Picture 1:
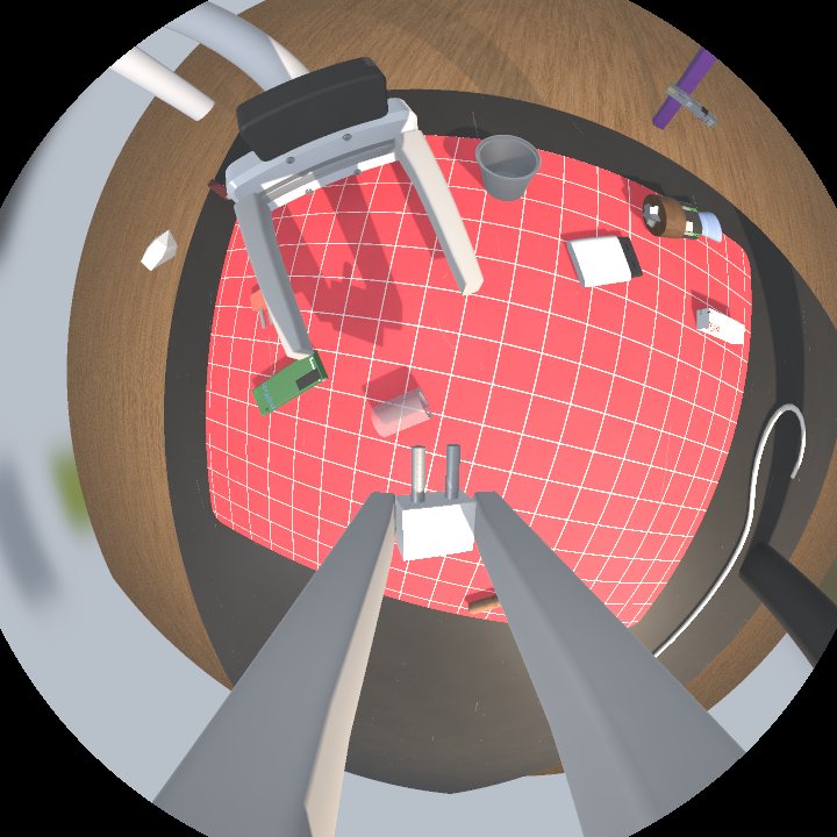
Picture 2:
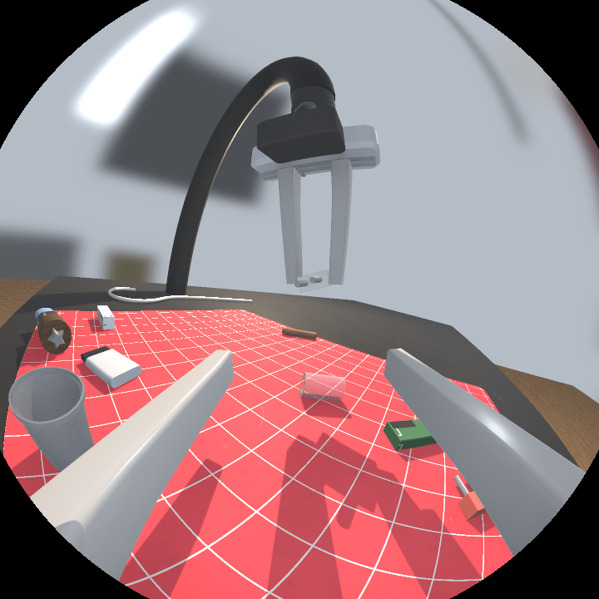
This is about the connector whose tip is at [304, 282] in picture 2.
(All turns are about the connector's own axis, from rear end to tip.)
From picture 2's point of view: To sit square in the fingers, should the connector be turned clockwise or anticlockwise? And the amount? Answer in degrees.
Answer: clockwise, 15°

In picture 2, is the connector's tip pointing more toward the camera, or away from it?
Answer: toward
